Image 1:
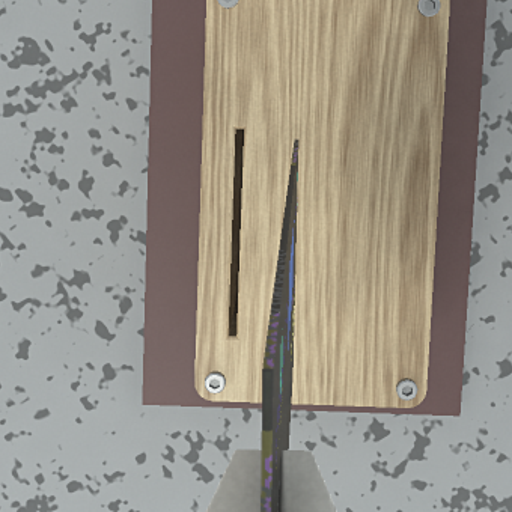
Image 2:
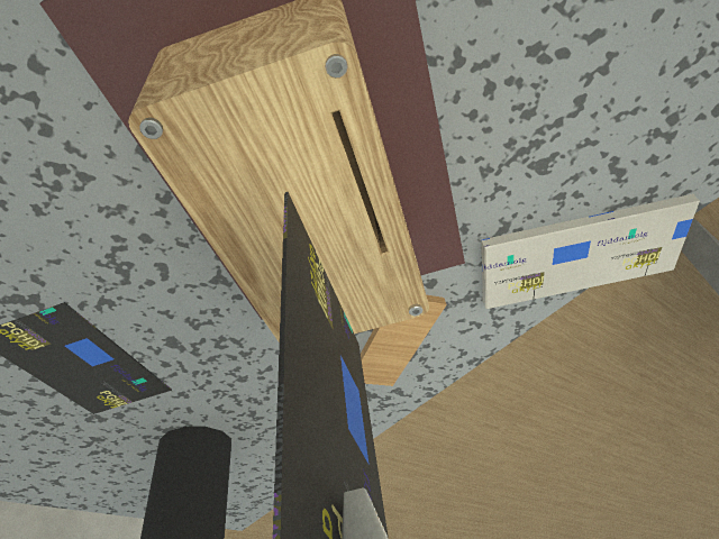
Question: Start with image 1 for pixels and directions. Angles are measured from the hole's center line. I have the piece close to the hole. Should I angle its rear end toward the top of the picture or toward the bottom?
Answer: Top
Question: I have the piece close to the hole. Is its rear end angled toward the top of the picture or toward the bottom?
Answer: Bottom
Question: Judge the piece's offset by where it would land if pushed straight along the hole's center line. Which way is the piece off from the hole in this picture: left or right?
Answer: right
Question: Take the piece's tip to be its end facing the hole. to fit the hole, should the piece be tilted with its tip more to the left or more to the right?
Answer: left
